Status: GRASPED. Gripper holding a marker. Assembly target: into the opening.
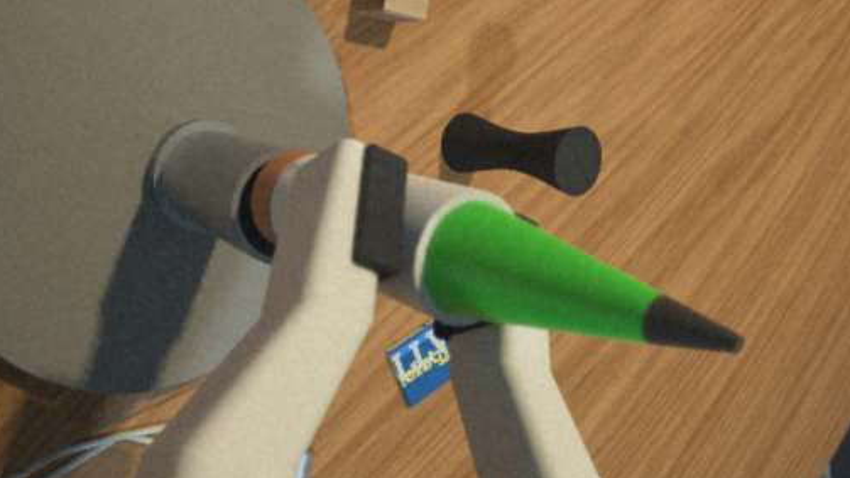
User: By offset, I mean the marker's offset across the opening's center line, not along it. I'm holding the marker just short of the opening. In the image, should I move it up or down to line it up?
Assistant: down
